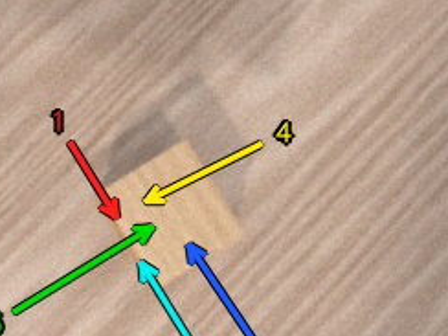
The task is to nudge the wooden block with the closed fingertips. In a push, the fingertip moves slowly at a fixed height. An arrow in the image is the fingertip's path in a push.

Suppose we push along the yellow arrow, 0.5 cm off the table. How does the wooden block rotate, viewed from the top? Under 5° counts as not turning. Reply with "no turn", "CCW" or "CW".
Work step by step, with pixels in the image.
The push goes from (260, 144) to (146, 201).
In the image, it goes mostly left.
The center of mass is at (167, 218).
The push's line passes above the center of mass.
Pushing left, above the center of mass, turns it counterclockwise.
Answer: CCW
